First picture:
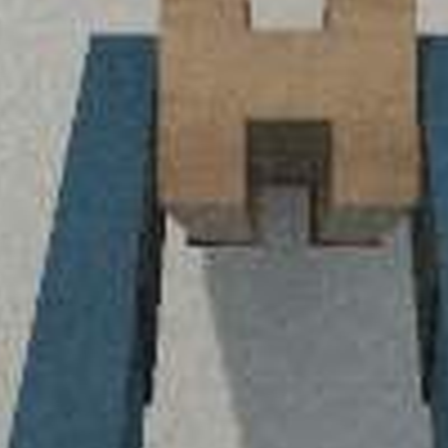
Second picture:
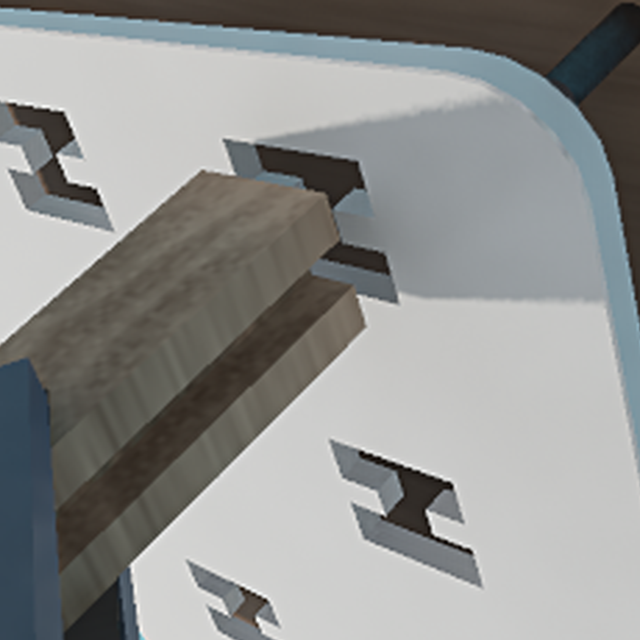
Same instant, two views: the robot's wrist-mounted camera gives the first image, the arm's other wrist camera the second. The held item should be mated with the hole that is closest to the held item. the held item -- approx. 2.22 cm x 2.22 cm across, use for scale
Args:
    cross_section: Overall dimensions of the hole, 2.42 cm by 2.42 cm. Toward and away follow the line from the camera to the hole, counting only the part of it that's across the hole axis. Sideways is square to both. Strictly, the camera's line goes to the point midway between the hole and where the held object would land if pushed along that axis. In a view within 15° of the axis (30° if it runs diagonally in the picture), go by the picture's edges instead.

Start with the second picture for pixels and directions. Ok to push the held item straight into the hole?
Yes. It's lined up and straight, so slide it straight in.
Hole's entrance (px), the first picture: x=285, y=147
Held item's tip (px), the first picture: x=286, y=145
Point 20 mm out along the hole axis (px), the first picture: x=284, y=131
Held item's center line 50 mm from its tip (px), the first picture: x=287, y=95
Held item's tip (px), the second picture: x=283, y=247
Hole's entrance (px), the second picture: x=310, y=220
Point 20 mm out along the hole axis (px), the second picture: x=218, y=306
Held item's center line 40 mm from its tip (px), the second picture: x=86, y=430
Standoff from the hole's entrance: 6.4 mm
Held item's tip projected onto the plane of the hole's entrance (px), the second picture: x=312, y=220
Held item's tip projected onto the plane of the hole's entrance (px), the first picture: x=286, y=150
